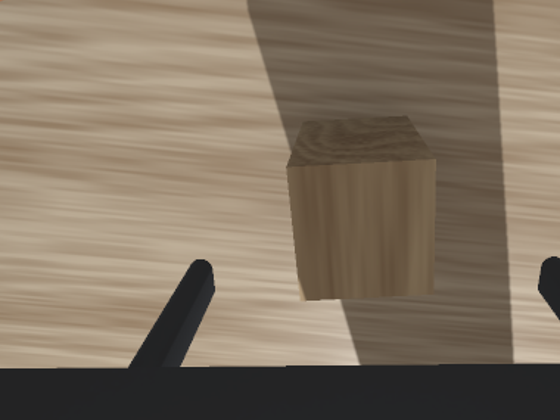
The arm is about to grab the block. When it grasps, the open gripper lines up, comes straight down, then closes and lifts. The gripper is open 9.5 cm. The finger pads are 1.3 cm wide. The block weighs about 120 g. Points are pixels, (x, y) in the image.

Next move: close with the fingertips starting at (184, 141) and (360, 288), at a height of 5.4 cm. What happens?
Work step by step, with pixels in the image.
Way in: clear.
The fingers overlap it by 1.6 cm from their tips.
They meet a corner or a slope.
That's too steep for friction to hold.
Answer: It slips out as the fingers close.
